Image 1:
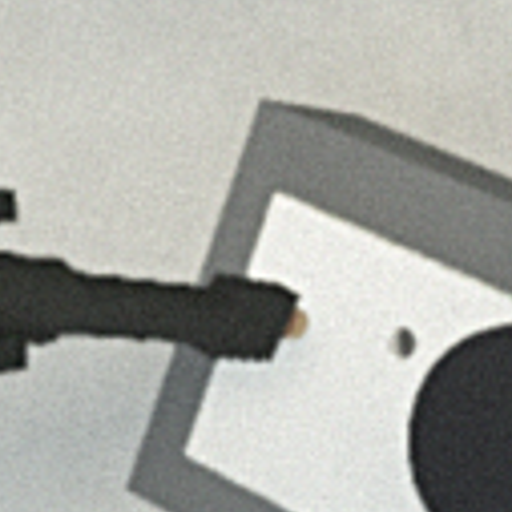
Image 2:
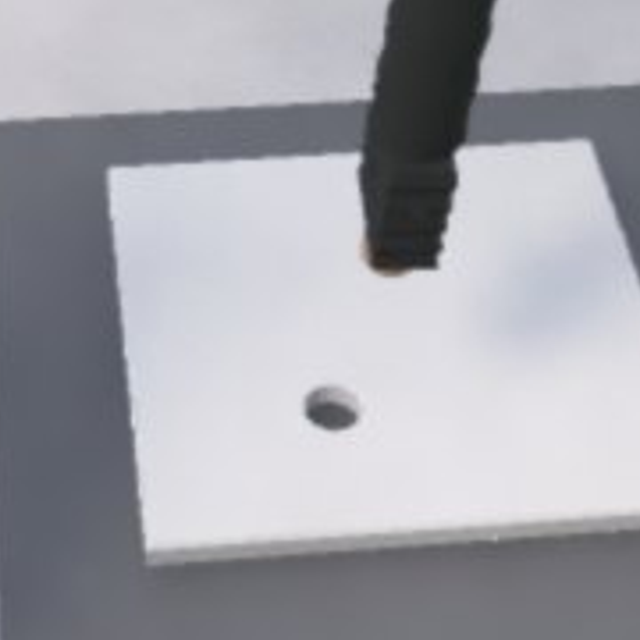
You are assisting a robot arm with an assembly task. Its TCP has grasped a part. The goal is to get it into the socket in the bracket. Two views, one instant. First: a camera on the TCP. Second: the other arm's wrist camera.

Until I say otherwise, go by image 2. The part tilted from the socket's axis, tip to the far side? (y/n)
yes
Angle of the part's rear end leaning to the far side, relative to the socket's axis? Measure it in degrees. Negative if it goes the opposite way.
-5.2
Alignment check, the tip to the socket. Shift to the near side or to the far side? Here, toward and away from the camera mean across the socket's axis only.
far side
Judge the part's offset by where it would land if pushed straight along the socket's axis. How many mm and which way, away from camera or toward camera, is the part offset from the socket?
2.6 mm toward the camera.
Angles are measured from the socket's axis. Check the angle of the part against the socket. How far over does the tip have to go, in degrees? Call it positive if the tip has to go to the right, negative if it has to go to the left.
+3.6°
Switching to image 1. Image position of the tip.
(295, 323)
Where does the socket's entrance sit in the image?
(401, 343)
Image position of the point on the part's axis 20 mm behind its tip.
(185, 313)
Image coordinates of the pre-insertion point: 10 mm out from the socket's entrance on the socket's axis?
(360, 347)
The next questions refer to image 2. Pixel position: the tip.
(389, 255)
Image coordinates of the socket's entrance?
(332, 406)
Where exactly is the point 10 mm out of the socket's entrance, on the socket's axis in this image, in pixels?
(339, 329)
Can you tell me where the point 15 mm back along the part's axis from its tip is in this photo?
(415, 131)
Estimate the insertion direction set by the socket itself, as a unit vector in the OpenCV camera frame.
[-0.01, 0.77, 0.64]
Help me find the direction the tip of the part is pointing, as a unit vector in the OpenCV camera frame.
[-0.06, 0.70, 0.71]
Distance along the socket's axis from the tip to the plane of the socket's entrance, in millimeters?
22.3 mm
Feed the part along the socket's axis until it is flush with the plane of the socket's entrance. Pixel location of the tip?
(369, 435)
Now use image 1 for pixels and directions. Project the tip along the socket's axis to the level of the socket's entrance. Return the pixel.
(394, 316)
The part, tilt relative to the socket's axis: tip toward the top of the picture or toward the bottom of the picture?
down
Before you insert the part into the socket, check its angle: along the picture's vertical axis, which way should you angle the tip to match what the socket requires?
Up
